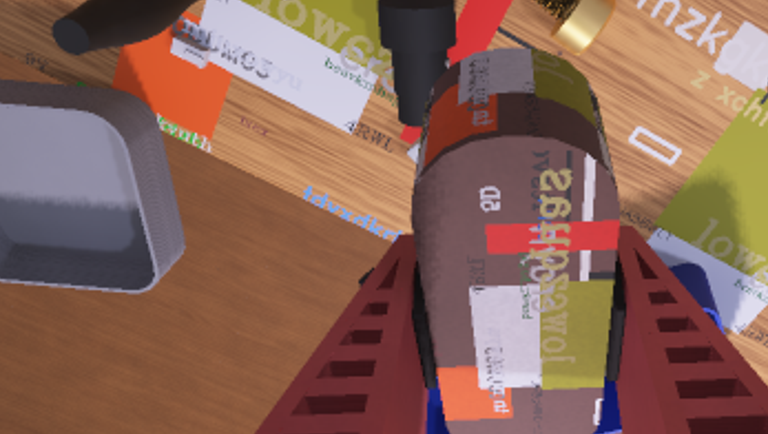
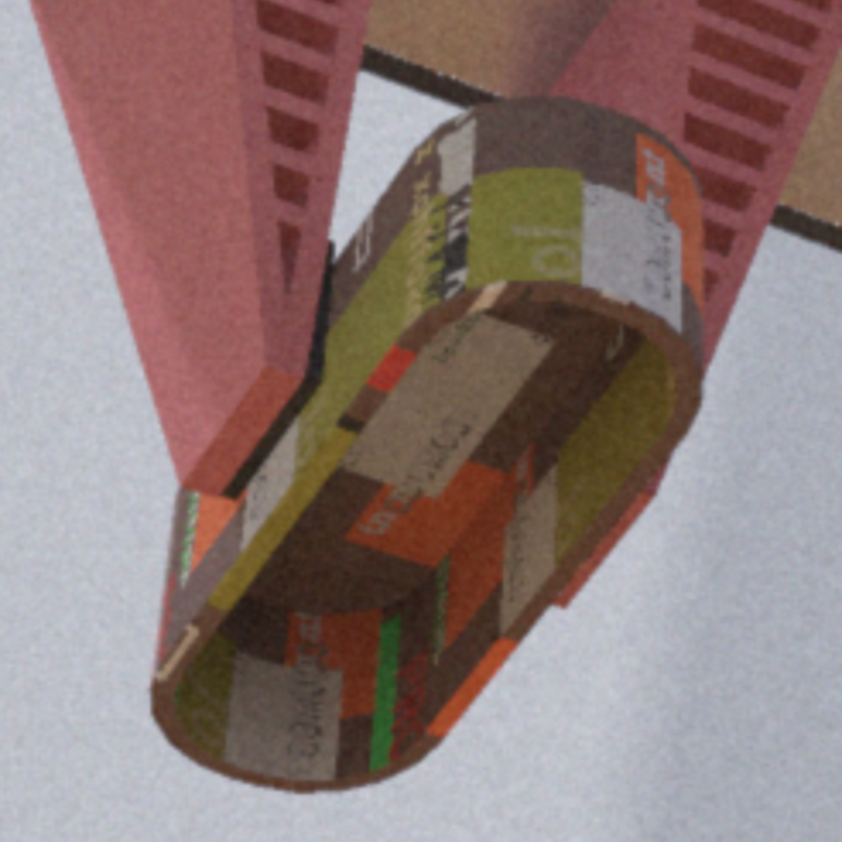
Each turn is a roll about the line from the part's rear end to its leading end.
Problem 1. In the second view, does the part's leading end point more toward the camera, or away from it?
toward
